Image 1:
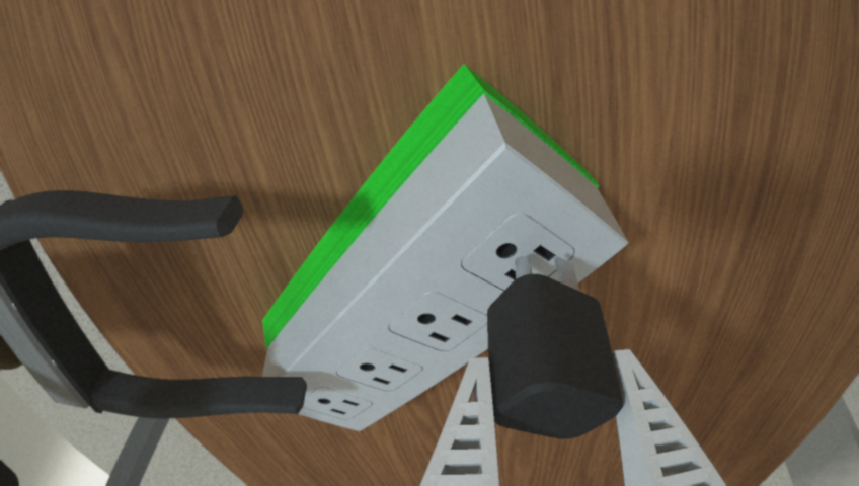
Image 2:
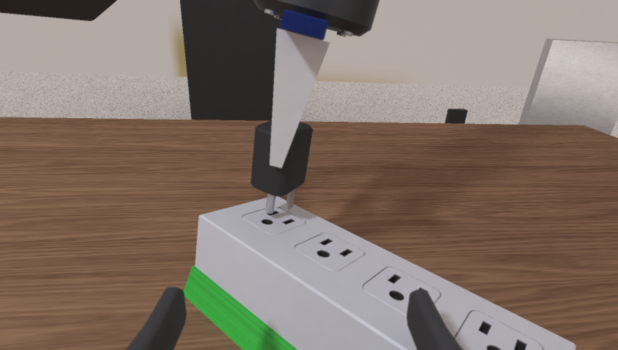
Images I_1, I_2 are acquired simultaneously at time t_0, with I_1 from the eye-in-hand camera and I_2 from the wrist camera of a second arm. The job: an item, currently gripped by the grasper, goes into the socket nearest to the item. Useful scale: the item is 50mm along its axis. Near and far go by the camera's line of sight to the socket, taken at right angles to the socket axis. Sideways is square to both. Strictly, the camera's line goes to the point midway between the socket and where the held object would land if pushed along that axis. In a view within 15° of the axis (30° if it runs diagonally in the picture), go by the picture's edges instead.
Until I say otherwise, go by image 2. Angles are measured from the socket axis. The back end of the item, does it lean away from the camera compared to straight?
No
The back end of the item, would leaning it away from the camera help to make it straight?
Yes
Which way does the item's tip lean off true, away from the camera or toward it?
Away
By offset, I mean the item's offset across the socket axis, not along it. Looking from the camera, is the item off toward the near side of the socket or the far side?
Far side
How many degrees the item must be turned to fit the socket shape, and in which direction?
11° clockwise
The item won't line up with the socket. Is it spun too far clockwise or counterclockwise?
It's spun 11° too far counterclockwise.
